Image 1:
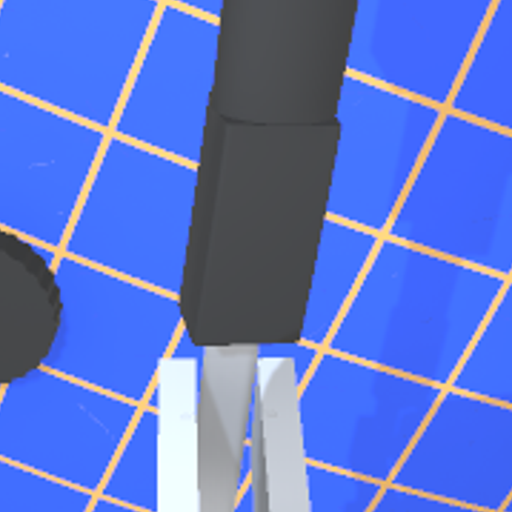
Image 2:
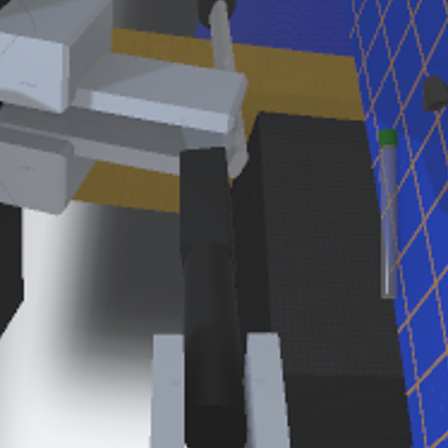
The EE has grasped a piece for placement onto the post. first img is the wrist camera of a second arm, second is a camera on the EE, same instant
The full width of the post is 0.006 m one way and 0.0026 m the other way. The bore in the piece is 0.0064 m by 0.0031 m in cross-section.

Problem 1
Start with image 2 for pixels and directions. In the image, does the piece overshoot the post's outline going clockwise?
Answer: No.

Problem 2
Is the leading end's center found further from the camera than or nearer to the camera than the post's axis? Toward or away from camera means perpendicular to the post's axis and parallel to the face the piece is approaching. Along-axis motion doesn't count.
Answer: nearer

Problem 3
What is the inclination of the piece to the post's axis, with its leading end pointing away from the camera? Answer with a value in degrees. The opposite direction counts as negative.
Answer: -2

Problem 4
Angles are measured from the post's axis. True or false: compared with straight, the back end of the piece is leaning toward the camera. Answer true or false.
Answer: false

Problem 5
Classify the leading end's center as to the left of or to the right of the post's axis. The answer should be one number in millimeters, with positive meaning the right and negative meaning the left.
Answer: -5.7
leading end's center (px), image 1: [237, 324]
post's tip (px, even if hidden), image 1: [235, 320]
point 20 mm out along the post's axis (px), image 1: [255, 156]
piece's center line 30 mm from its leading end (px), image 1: [282, 55]
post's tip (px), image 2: [236, 165]
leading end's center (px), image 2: [205, 172]
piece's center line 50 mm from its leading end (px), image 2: [213, 400]
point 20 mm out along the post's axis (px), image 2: [245, 237]
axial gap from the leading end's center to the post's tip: 3.2 mm
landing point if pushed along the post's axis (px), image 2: [204, 162]
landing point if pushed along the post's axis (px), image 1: [234, 349]
